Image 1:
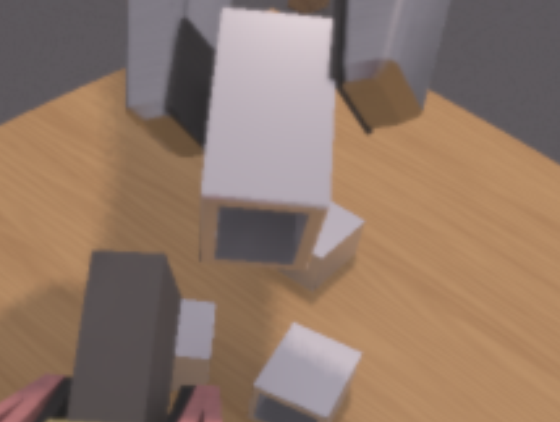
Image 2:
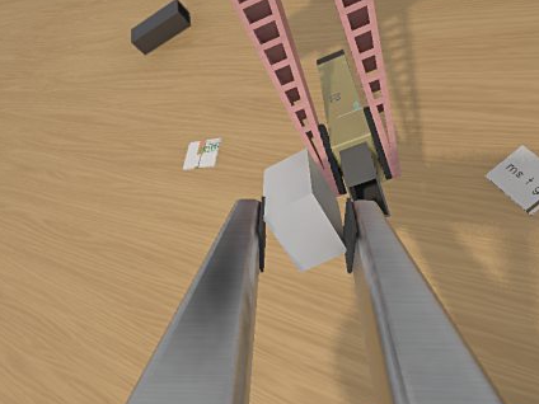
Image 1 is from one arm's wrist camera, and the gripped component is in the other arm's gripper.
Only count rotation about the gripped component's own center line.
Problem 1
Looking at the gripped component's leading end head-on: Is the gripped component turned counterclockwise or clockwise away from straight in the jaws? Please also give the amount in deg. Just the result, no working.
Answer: Clockwise, 30°
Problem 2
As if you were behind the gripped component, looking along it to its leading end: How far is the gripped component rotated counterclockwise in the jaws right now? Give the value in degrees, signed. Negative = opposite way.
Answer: 30
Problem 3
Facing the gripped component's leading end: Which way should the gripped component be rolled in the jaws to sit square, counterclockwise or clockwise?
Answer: Counterclockwise
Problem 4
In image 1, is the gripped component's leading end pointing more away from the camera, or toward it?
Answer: Toward
